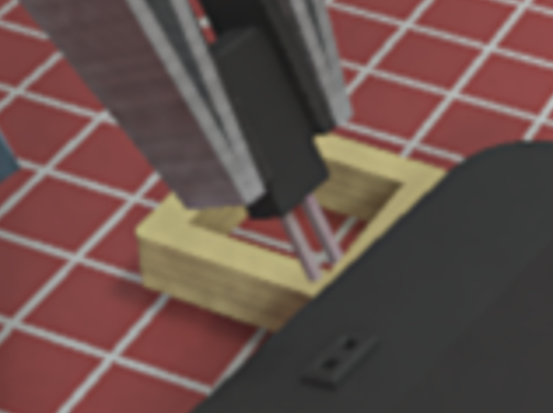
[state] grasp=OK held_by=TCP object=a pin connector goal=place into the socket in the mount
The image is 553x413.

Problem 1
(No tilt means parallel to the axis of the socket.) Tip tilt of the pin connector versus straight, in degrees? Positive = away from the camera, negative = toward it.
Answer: -9°
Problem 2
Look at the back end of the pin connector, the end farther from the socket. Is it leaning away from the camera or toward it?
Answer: Away
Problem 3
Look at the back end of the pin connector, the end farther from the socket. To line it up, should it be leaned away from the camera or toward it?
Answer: Toward it
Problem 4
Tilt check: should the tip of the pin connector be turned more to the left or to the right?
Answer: left
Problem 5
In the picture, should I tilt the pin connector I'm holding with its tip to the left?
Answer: Yes
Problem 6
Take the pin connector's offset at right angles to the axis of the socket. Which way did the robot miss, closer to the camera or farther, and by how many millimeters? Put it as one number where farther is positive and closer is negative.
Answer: +3.5 mm
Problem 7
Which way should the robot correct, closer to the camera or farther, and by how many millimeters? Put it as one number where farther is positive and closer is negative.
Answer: -3.5 mm
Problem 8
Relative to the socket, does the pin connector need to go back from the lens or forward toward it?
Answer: Forward toward the lens, 3.5 mm.
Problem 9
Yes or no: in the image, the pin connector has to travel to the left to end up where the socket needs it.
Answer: Yes
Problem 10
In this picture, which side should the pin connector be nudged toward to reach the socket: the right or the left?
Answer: It should be nudged toward the left.
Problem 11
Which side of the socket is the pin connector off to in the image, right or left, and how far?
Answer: Right, 1.1 mm
